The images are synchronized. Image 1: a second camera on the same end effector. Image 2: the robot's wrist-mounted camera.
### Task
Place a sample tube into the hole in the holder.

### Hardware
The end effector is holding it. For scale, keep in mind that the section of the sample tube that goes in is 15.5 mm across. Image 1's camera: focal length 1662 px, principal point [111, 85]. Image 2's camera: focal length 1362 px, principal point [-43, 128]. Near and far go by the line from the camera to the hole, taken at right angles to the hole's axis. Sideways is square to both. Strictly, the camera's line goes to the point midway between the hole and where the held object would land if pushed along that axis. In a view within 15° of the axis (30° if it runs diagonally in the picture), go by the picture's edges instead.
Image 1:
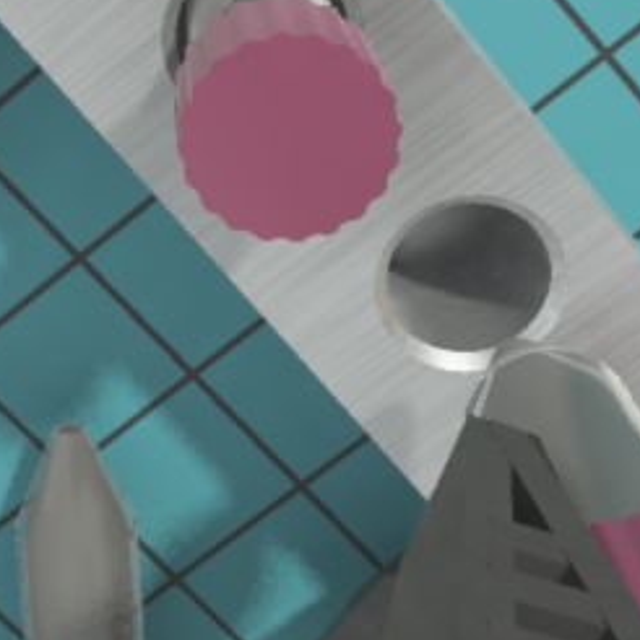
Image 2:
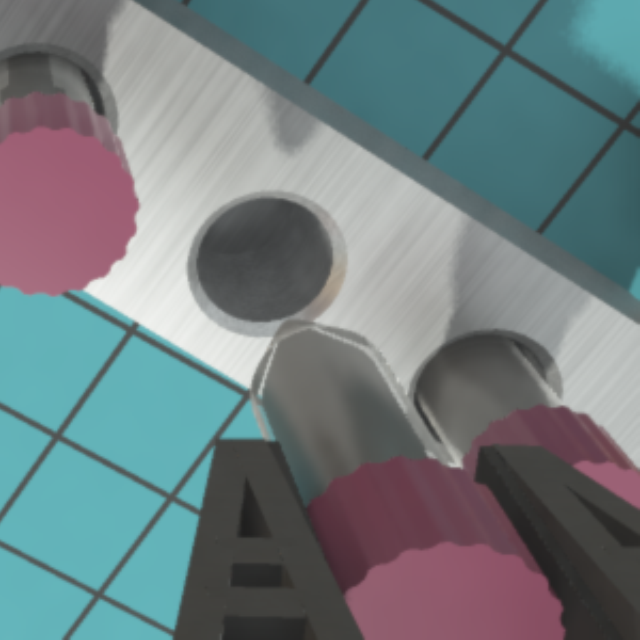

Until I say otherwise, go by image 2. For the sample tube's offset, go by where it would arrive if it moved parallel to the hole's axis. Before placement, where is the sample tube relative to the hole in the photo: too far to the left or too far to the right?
It's too far to the left.
